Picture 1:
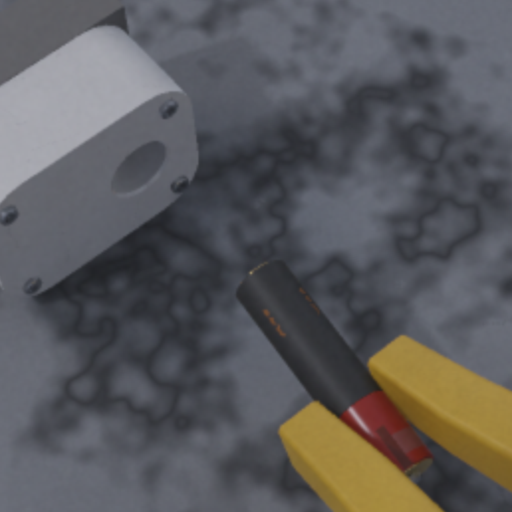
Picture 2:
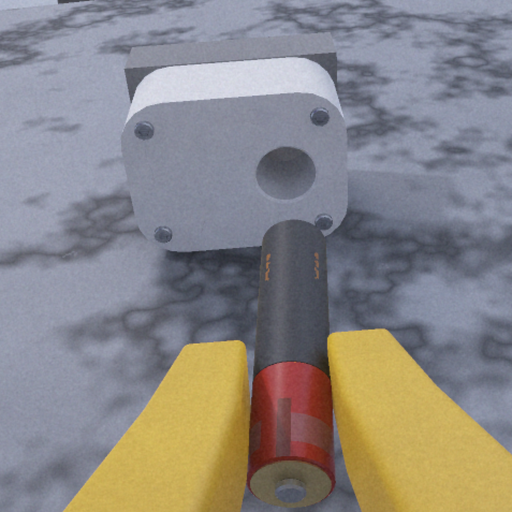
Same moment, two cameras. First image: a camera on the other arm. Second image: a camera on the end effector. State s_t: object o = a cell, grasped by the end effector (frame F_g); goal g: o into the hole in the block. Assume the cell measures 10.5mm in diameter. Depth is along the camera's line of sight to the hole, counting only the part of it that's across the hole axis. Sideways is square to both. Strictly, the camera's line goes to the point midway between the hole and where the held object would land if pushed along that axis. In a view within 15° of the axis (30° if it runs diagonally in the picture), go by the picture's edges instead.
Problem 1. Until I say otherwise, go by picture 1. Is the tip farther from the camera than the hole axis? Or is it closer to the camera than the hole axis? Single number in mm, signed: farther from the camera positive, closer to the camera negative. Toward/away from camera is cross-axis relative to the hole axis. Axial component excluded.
-7.3
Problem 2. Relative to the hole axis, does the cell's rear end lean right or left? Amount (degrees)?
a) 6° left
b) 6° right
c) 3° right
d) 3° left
a
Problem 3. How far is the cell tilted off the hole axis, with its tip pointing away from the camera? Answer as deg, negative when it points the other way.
-3
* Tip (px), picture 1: (259, 278)
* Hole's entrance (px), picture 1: (140, 169)
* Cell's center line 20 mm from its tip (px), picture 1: (325, 365)
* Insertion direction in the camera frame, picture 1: [-0.62, -0.67, 0.41]
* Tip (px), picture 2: (294, 243)
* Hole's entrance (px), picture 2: (286, 175)
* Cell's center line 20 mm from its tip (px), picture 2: (292, 332)
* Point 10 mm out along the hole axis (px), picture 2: (288, 199)
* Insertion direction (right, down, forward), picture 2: [-0.05, -0.54, 0.84]
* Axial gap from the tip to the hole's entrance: 36.5 mm
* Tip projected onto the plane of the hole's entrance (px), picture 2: (282, 143)
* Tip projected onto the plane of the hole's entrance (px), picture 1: (135, 147)
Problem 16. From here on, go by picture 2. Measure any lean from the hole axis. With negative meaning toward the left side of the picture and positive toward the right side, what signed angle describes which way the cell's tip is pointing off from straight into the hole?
+5°
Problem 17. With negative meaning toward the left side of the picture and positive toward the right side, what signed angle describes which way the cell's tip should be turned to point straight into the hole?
-5°
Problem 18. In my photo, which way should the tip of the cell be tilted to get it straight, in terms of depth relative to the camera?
Away from the camera
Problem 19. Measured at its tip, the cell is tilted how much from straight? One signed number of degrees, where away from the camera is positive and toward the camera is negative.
-5°
